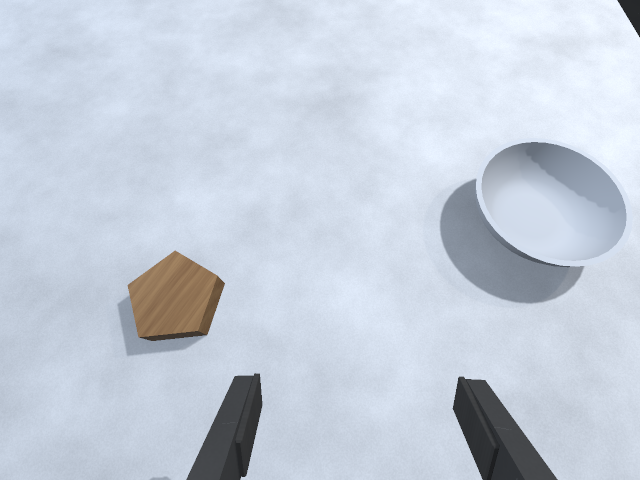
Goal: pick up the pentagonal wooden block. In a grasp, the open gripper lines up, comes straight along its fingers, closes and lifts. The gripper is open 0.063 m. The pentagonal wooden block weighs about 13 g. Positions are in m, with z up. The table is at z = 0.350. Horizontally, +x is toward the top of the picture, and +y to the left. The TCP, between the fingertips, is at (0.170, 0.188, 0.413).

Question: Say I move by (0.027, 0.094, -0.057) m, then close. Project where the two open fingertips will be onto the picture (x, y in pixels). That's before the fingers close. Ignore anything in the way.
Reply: (105, 333) and (225, 334)

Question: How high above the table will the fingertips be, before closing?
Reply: 0.006 m

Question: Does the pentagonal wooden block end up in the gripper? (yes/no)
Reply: yes

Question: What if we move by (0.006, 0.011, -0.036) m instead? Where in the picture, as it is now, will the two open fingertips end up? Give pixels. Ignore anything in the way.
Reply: (252, 373) and (397, 376)

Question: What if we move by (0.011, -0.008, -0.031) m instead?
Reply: (295, 361) and (444, 363)

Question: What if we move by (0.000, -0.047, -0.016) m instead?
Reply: (396, 388) and (569, 391)

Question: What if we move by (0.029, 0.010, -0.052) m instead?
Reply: (263, 325) and (388, 327)

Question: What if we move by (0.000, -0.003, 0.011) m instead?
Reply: (265, 390) and (480, 394)

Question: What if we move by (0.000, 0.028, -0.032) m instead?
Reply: (208, 389) and (359, 391)

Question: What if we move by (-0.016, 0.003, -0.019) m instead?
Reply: (258, 435) and (433, 439)
